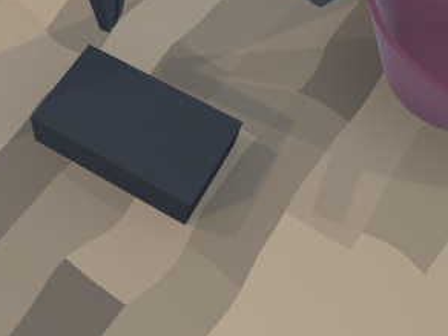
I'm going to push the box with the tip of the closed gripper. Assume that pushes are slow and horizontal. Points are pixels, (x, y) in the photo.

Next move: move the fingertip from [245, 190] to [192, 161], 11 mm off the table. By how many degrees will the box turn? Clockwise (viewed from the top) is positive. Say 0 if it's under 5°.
0
